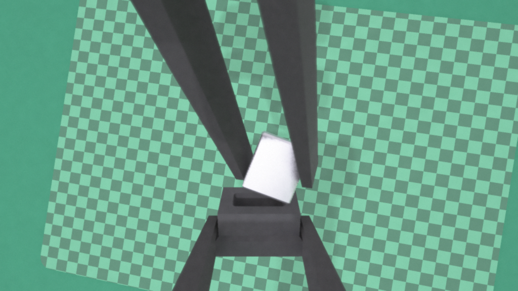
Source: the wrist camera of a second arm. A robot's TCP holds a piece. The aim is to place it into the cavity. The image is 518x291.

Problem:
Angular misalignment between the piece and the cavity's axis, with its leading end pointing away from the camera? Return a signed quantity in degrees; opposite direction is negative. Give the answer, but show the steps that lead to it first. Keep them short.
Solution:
If it were straight, the piece would be seen about 60° from end-on
It's seen about 74° from end-on
Its rear end leans 74 - 60 = 14° further from the camera, so its leading end points nearer to the camera
=> -14
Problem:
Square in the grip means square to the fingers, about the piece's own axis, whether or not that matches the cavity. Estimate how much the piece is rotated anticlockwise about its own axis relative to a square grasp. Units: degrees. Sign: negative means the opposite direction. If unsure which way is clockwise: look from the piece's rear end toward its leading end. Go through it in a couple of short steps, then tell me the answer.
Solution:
Across its leading end, its midline runs from (243, 185) to (286, 201)
Square in the fingers, that would run from (246, 183) to (285, 203)
So it's rolled about 22° anticlockwise
=> 22
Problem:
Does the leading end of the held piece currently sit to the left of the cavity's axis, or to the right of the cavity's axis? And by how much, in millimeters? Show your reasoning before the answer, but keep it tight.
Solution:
Leading end at (265, 193), cavity at (258, 199)
Gap along the axis ≈ 5.8 mm
Pushed straight in, it lands at (265, 204)
Its miss has a component of 6.4 px to the right
Scale that way ≈ 2.14 px/mm
Offset = 6.4 / 2.14 = 3.0 mm
=> 3.0 mm right
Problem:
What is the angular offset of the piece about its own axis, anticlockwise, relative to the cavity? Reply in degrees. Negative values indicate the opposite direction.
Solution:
-3
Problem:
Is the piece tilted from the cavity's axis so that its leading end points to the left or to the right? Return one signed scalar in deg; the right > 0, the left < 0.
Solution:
-21
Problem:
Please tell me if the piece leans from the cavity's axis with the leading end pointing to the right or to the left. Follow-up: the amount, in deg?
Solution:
21° left
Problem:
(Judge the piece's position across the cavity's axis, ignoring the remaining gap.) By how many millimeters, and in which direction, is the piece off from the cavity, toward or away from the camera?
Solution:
4.1 mm toward the camera
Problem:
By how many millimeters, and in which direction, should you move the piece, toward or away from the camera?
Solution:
4.1 mm away from the camera
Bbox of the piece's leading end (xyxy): [243, 182, 287, 204]
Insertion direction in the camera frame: [0.00, 0.93, 0.37]
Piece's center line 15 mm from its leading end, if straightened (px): (265, 163)
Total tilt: 24°
